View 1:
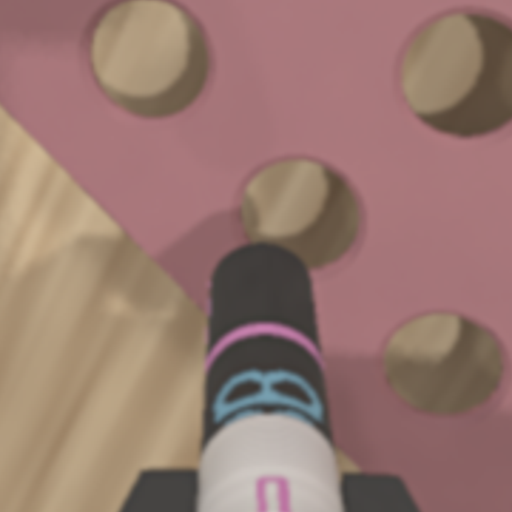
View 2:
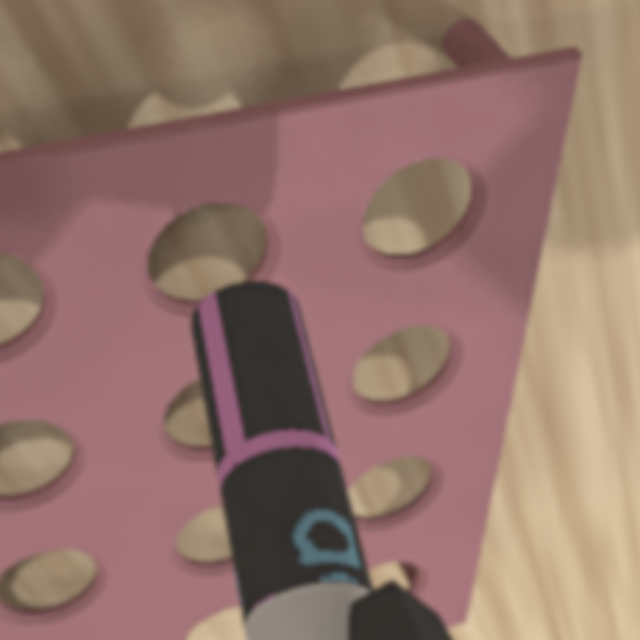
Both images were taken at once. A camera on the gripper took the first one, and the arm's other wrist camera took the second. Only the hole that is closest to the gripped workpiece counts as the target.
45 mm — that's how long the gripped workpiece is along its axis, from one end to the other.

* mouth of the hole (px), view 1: [298, 220]
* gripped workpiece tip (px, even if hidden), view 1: [260, 287]
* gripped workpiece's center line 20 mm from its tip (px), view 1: [265, 392]
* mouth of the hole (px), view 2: [211, 261]
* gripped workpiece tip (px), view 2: [244, 316]
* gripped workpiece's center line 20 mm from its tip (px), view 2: [283, 493]
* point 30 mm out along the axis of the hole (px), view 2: [310, 471]
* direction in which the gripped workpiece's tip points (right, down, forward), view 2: [-0.18, -0.76, 0.62]
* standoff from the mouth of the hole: 12.7 mm
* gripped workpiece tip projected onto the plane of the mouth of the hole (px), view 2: [207, 237]
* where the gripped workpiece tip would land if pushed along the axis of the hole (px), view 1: [279, 240]
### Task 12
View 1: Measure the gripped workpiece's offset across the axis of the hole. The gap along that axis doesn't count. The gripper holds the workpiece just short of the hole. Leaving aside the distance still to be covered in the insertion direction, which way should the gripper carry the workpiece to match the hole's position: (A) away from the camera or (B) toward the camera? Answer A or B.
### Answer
B
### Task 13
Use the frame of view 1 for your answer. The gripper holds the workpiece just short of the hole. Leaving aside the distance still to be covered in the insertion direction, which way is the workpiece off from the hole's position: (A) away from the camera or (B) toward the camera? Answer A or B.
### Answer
A
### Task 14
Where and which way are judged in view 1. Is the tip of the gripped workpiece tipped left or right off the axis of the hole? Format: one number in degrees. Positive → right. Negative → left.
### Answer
-10
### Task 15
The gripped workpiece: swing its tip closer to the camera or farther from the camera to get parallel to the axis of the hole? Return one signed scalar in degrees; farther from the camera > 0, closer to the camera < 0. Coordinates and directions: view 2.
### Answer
3
